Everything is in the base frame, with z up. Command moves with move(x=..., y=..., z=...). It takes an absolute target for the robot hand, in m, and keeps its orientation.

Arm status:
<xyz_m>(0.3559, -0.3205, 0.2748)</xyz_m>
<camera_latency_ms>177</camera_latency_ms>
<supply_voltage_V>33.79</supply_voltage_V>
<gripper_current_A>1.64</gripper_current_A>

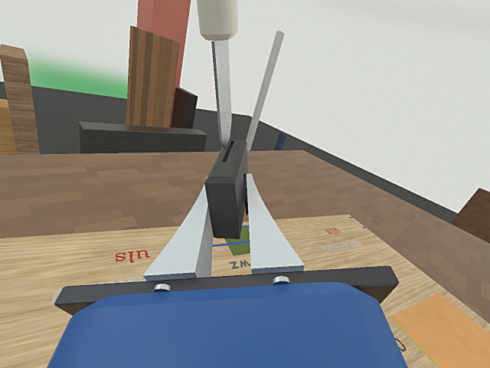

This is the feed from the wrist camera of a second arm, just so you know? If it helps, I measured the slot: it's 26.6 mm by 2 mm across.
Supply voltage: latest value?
33.79 V

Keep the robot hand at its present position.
move(x=0.3559, y=-0.3205, z=0.2748)
